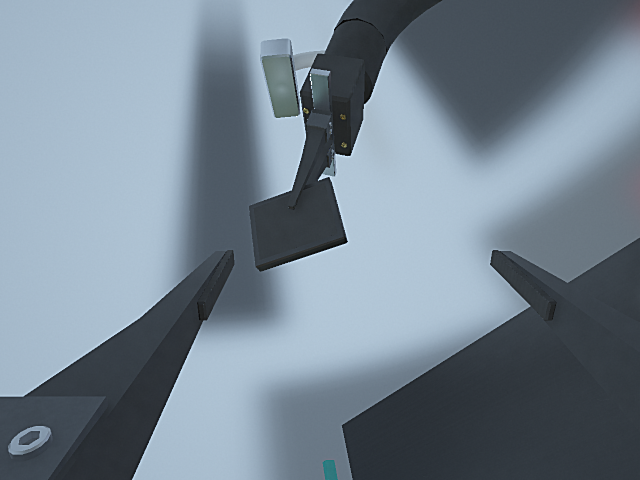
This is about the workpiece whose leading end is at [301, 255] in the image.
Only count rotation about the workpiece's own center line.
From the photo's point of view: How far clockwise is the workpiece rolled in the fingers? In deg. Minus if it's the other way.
-12.8

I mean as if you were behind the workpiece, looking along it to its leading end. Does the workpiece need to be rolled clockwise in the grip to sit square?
No
